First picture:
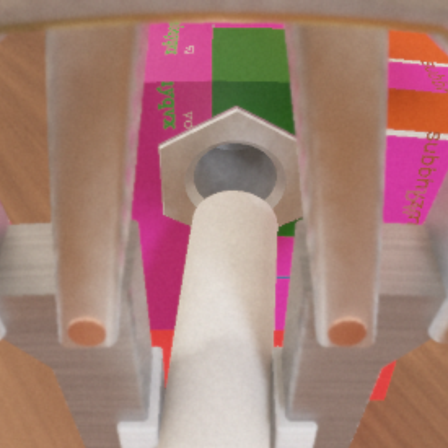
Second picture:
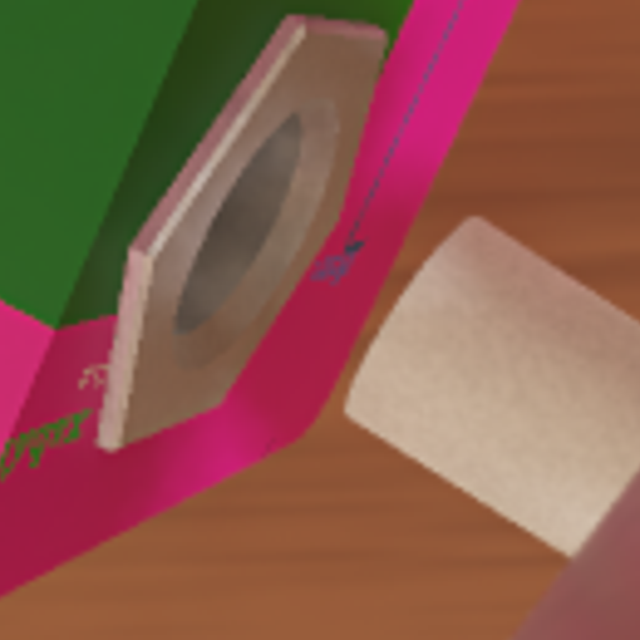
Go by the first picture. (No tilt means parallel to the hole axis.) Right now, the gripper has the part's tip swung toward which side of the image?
Right
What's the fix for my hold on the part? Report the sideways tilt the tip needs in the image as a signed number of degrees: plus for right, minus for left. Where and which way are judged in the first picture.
-4°
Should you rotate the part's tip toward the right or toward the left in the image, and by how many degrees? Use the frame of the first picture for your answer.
Toward the left, 4°
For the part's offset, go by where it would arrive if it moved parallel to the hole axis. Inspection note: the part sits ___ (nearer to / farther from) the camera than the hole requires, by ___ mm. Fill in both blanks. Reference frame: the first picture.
Farther from, 2 mm
